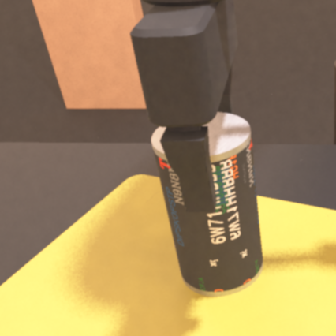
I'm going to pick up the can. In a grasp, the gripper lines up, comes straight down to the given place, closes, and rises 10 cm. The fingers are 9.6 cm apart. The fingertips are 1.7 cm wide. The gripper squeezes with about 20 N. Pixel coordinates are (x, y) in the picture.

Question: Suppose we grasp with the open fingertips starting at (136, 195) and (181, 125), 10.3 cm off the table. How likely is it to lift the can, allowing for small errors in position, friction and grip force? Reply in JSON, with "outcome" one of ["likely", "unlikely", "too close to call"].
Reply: {"outcome": "unlikely"}
